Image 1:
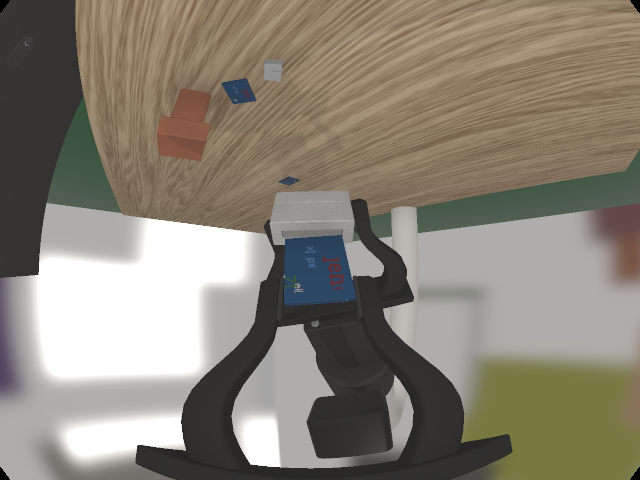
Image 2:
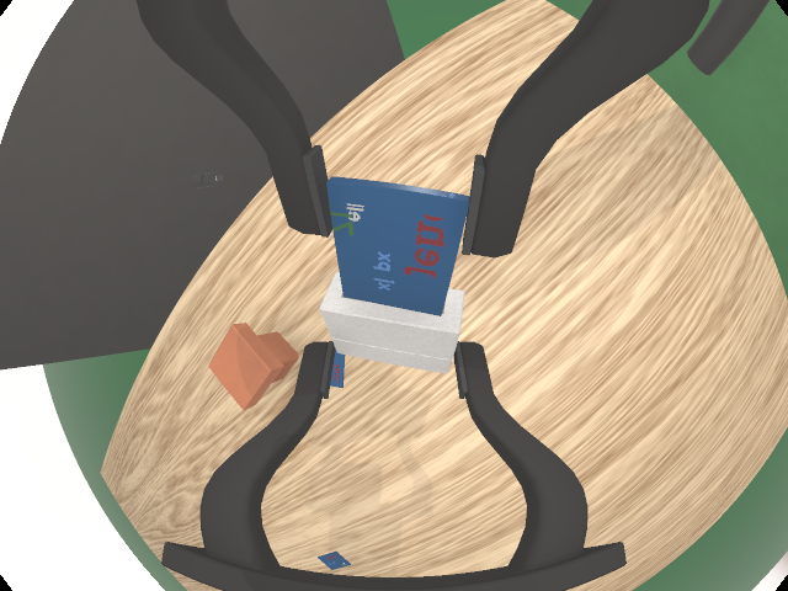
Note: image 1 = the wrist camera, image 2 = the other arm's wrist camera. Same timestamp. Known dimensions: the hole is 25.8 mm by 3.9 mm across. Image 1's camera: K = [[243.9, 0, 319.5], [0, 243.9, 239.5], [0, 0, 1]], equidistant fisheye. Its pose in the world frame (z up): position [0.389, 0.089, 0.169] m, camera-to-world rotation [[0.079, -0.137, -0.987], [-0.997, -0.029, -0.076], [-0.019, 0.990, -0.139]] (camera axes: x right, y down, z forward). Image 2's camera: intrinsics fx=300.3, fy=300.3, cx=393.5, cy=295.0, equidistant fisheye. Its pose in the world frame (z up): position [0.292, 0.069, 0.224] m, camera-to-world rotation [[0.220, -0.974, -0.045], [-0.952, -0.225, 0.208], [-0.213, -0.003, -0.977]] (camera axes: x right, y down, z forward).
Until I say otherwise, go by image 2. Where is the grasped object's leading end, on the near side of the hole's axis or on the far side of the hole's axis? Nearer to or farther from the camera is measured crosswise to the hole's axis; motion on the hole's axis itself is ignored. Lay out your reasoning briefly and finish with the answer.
Image 2: leading end at (392, 303), hole at (392, 299)
Image 1: leading end at (313, 238), hole at (312, 233)
Let g be the gap along the axis, d the offset away from image 2's camera, and s the offset to the right in image 2
s ≈ -0.1 mm
In image 2 it looks -1.0 mm out along the axis: 0.61 g + 0.79 d = -1.0
In image 1 it looks 2.0 mm out along the axis: 0.66 g - 0.72 d - 0.23 s = 2.0
Solving: g = 0.9 mm, d = -1.9 mm
Answer: Near side
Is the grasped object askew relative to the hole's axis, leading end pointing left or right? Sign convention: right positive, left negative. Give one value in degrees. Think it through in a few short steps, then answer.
Leading end at (392, 303)
30 mm back along its center line: (396, 196)
If it were straight, that would be at (385, 195)
The difference has a component of 11.1 px right
At about 5.97 px/mm, that's 11.1 / 5.97 = 1.9 mm
Its rear end leans asin(1.9 / 30) = 4° that way, so its leading end points left
Answer: -4
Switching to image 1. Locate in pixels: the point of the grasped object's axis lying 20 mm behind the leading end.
(317, 274)
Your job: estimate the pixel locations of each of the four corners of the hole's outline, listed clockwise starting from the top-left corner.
(281, 230), (343, 229), (342, 236), (282, 237)
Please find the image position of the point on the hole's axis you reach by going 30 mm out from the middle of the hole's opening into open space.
(312, 292)
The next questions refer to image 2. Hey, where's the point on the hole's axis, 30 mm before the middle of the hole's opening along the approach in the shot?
(385, 193)
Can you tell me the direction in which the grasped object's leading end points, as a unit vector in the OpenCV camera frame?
[-0.03, 0.62, 0.79]
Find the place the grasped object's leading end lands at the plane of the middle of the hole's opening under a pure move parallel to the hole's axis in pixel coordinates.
(392, 305)
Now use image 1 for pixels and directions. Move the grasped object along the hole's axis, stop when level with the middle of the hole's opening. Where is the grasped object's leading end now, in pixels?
(313, 236)
